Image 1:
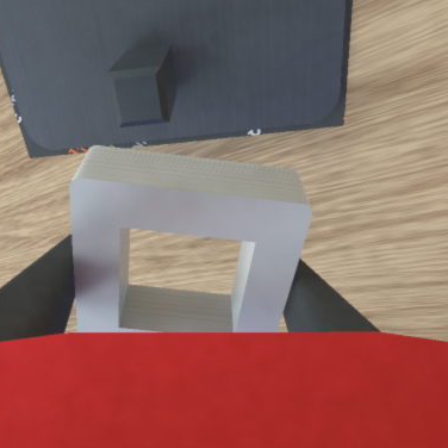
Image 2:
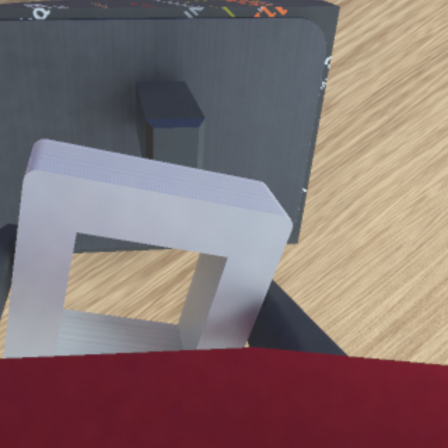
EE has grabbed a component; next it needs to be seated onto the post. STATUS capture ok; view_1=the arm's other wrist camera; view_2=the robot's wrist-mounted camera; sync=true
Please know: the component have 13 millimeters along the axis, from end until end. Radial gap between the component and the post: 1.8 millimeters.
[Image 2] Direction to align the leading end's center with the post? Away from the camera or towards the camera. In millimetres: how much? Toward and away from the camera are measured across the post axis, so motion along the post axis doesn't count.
away, 13.3 mm
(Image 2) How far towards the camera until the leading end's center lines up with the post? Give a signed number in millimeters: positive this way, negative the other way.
-13.3
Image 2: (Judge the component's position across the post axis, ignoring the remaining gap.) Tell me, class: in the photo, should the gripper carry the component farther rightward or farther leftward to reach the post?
It should carry it farther rightward.
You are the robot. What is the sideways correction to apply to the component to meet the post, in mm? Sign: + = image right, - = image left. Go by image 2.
+14.5 mm
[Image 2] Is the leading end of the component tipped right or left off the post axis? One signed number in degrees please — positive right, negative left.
-0.6
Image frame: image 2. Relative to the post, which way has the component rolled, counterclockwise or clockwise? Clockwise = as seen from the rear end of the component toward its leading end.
clockwise
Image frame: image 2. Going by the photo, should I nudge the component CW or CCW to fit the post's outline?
Nudge it 13.1° CCW.
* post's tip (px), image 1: (138, 99)
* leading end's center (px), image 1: (185, 246)
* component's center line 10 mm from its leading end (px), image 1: (182, 278)
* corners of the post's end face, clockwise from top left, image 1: (113, 79), (155, 74), (162, 118), (122, 122)
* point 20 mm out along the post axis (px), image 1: (129, 117)
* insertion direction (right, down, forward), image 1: [0.02, -0.58, 0.82]
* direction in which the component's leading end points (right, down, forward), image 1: [0.02, -0.61, 0.80]
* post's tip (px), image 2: (175, 150)
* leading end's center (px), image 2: (132, 264)
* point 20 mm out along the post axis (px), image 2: (185, 177)
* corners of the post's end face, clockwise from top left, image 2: (153, 128), (199, 127), (196, 171), (153, 172)
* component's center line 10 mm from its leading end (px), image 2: (136, 298)
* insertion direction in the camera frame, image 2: [-0.09, -0.57, 0.82]
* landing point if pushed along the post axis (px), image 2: (115, 118)
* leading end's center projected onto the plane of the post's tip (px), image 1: (195, 124)
